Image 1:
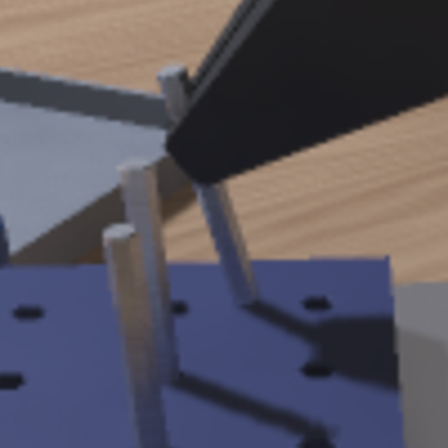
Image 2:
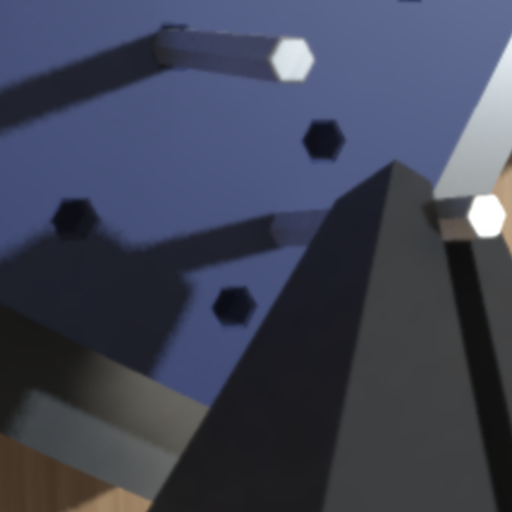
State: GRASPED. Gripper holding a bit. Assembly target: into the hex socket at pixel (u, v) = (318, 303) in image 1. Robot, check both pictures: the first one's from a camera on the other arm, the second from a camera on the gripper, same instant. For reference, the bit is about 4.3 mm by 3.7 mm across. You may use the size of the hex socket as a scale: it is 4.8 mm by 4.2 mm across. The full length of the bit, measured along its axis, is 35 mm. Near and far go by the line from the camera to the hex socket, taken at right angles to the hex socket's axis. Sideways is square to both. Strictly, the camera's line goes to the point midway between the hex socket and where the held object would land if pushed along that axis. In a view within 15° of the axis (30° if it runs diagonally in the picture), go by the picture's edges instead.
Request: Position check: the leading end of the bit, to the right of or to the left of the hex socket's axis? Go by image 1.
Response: Left

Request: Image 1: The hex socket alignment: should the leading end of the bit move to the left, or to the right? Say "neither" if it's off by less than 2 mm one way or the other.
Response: Right

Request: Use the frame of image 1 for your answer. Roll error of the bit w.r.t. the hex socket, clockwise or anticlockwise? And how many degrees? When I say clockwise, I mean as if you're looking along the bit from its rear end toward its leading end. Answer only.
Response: 0°

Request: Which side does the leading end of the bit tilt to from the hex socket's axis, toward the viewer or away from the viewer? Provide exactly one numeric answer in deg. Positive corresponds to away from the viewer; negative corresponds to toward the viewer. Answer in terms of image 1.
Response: 0

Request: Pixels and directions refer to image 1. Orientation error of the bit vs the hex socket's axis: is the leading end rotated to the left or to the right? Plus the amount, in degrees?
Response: Right, 12°
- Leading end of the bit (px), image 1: x=248, y=299
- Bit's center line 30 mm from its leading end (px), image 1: x=183, y=107
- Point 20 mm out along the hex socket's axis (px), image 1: x=309, y=174
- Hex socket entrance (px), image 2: x=233, y=308
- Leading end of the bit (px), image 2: x=285, y=229
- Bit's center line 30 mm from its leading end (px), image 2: x=450, y=218
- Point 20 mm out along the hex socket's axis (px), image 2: x=313, y=354
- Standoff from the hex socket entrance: 1 mm
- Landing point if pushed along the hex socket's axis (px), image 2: x=283, y=228
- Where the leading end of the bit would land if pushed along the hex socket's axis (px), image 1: x=248, y=303
